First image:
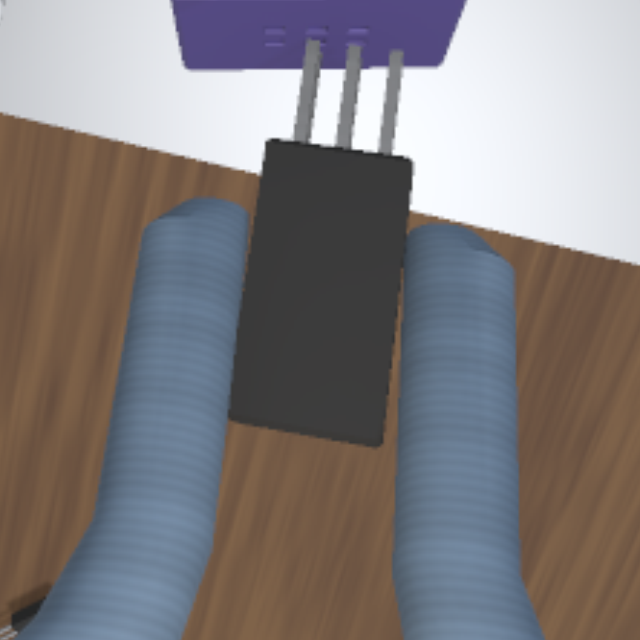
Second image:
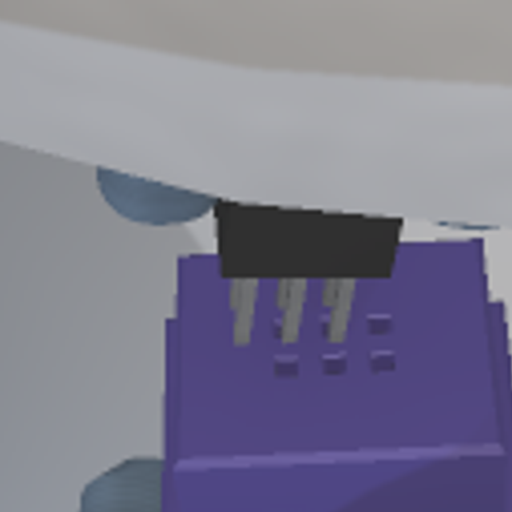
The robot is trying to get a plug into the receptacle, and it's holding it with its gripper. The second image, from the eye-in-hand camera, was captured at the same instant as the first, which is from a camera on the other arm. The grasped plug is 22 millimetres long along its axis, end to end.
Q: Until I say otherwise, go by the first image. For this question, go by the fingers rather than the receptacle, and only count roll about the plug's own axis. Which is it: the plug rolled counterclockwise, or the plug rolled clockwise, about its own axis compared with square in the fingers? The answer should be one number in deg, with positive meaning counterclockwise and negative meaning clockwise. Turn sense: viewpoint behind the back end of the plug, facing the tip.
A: 4.3
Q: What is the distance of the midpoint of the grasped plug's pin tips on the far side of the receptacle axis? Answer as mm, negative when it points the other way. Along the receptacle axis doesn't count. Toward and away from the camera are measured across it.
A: 1.5
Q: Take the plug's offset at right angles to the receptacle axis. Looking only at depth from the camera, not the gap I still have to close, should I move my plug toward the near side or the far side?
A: Toward the near side.
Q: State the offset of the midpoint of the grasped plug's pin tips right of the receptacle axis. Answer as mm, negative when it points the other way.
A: 2.4
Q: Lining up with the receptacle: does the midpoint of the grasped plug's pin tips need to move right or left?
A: Left
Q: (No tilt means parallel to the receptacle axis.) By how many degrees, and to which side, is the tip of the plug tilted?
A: 9.8° to the right
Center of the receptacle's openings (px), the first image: [316, 36]
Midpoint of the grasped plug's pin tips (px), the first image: [355, 52]
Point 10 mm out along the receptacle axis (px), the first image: [321, 199]
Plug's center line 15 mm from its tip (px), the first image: [322, 300]
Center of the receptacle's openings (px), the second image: [333, 345]
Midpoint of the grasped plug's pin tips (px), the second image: [285, 319]
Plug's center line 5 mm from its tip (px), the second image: [296, 257]
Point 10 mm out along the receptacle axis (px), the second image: [324, 221]
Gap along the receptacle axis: 0.7 mm
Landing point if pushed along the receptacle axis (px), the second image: [286, 327]
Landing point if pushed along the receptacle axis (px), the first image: [355, 42]
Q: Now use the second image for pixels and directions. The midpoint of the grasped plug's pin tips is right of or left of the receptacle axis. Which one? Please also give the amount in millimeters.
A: 2.4 mm left
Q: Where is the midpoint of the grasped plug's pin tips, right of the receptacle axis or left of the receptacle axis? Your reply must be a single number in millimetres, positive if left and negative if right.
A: 2.4
